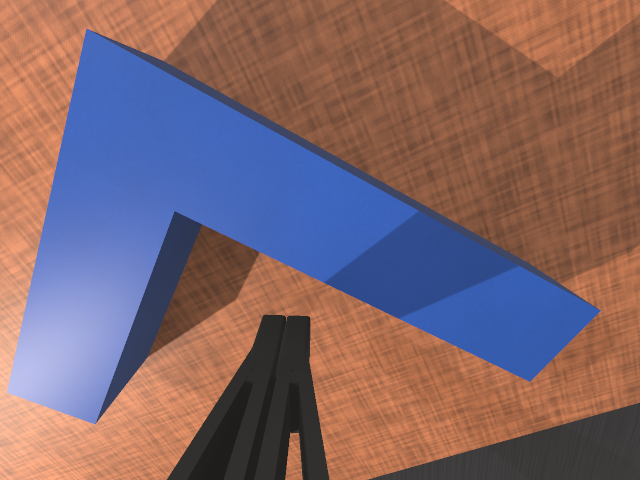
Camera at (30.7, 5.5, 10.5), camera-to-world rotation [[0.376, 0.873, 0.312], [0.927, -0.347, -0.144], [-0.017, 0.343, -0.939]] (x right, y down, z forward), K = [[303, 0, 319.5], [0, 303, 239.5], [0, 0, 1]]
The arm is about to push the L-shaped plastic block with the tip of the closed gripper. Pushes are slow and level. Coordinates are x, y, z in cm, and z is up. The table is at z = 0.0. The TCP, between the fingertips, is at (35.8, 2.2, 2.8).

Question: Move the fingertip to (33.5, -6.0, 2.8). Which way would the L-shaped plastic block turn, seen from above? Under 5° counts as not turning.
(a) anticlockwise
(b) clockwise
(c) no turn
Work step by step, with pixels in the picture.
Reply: The push goes from (286, 334) to (26, 356).
In the picture, it goes mostly left.
The center of mass is at (256, 246). Projected to the push's height, it's at (247, 261).
The push's line passes below the center of mass.
Pushing left, below the center of mass, turns it clockwise.
Answer: b
